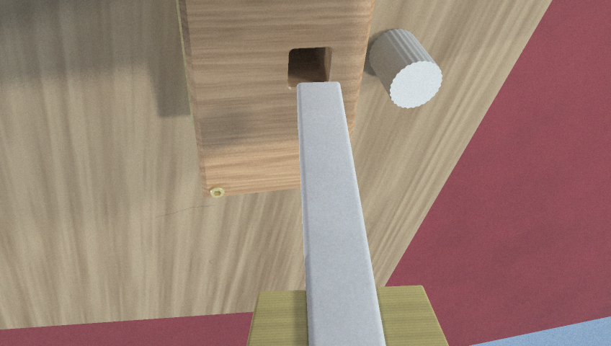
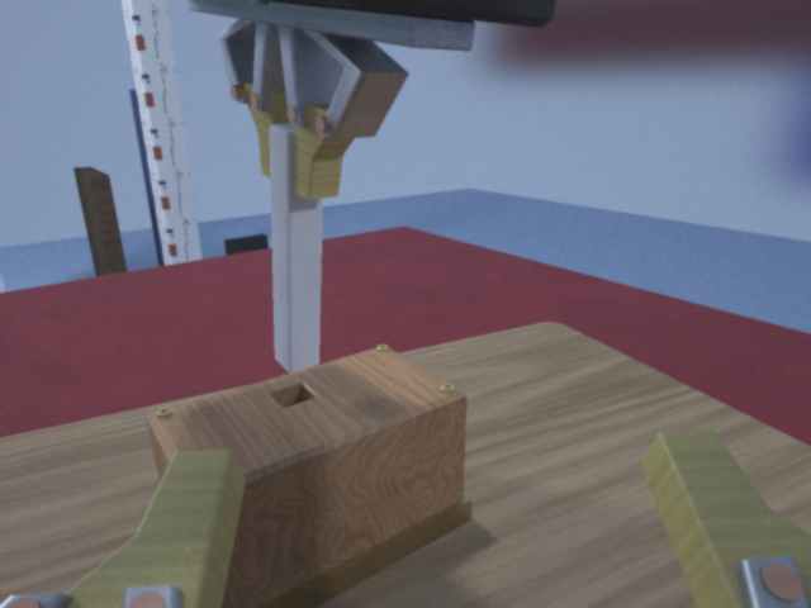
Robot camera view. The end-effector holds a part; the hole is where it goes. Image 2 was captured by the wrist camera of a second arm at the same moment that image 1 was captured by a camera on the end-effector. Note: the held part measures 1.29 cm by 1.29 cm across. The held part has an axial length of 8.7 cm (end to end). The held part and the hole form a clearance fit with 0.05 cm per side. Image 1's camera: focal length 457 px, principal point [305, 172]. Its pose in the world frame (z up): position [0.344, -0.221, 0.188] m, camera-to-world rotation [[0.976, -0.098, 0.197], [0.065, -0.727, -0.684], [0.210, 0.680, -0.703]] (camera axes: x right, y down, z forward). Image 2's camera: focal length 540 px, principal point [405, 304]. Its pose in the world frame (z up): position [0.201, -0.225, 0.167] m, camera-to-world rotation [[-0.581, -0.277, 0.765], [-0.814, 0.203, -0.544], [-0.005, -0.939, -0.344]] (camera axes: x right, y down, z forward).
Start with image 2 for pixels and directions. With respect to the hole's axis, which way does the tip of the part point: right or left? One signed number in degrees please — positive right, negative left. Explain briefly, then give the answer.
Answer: Tip at [297, 362]
50 mm back along its center line: [296, 240]
If it were straight, that would be at [286, 233]
The difference has a component of 9.3 px right
At about 2.95 px/mm, that's 9.3 / 2.95 = 3.2 mm
Its tail end leans asin(3.2 / 50) = 4° that way, so its tip points left
Answer: -4

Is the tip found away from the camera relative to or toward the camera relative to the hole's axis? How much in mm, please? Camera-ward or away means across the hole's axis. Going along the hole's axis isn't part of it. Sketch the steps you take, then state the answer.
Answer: Image 2: tip at [297, 362], hole at [292, 394]
Image 1: tip at [318, 99], hole at [309, 68]
Let g be the gap along the axis, d the offset away from image 2's camera, and s the offset to the right in image 2
s ≈ 2.6 mm
In image 2 it looks 12.0 mm out along the axis: 0.88 g + 0.48 d = 12.0
In image 1 it looks -1.2 mm across the axis (right is positive): 0.69 d - 0.72 s = -1.2
Solving: g = 13.1 mm, d = 1.0 mm
Answer: Away, 1.0 mm

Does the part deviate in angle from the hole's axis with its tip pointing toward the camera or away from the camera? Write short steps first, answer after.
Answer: If it were straight, the part would be seen about 64° from end-on
It's seen about 55° from end-on
Its tail end leans 64 - 55 = 9° toward the camera, so its tip points away from the camera
Answer: Away

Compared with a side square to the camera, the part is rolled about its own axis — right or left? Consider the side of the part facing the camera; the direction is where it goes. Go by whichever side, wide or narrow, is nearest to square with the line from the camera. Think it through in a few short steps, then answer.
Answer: Across its tip, its midline runs from [283, 366] to [310, 357]
Square to the camera, that would run from [281, 362] to [312, 361]
So it's rolled about 29° right
Answer: Right

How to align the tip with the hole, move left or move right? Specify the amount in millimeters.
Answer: Left, 2.6 mm
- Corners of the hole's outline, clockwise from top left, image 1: [289, 49], [333, 47], [328, 86], [287, 88]
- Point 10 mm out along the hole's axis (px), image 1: [316, 85]
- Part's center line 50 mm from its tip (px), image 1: [331, 225]
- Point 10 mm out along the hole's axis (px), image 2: [290, 371]
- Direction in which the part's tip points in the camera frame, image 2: [-0.09, 0.88, 0.47]
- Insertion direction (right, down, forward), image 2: [0.00, 0.94, 0.34]
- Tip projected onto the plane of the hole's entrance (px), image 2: [299, 392]
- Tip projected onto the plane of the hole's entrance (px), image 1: [308, 76]

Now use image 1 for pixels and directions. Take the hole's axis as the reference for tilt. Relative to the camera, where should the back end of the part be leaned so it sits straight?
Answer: Away from the camera

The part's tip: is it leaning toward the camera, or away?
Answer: away

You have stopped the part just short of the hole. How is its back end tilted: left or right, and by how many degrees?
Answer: Left, 9°
